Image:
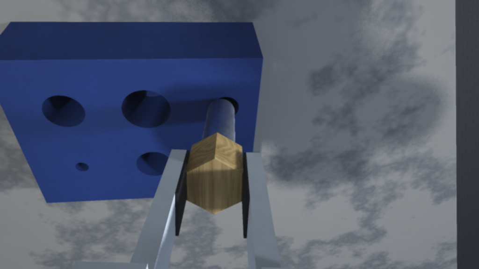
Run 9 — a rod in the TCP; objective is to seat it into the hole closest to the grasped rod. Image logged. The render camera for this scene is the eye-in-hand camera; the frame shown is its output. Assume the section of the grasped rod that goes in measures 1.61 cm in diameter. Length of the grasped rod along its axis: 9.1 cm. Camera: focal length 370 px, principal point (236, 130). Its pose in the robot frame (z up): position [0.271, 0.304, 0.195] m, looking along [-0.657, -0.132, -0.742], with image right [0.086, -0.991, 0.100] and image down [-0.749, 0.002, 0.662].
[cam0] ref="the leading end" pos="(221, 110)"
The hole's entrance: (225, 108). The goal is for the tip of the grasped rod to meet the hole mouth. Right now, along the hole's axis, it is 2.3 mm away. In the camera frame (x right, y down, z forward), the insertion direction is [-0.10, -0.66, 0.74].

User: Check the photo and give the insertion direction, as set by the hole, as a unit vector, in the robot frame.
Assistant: [0.00, 0.00, -1.00]

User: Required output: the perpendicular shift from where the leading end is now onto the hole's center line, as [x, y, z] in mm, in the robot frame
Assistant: [0.3, -2.5, 0.0]

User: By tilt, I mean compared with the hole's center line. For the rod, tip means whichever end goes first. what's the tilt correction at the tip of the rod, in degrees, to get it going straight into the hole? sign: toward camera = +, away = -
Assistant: +20.6°

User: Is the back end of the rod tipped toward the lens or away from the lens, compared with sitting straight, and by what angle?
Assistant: Toward the lens, 20.6°

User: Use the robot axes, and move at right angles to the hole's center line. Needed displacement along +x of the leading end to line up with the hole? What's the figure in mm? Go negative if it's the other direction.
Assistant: 0.3

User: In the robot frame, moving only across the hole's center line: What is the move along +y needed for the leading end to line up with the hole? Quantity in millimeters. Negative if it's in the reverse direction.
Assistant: -2.5

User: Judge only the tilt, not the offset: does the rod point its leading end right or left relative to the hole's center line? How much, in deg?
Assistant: 3.4 degrees right

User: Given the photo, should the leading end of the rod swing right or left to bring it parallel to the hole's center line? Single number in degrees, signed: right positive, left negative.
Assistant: -3.4

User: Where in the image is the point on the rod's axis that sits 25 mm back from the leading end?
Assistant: (219, 125)

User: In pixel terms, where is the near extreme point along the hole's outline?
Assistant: (223, 97)

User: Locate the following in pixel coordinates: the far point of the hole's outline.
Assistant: (226, 118)

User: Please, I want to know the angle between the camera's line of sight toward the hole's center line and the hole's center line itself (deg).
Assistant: 38.3

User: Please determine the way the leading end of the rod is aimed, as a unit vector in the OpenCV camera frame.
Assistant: [-0.01, -0.37, 0.93]

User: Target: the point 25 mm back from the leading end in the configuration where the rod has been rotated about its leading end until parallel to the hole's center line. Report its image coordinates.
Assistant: (224, 138)

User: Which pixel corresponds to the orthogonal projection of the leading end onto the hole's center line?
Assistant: (225, 110)

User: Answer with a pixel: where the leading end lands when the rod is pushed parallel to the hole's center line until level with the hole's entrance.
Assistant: (220, 108)

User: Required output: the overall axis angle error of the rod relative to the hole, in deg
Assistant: 20.9
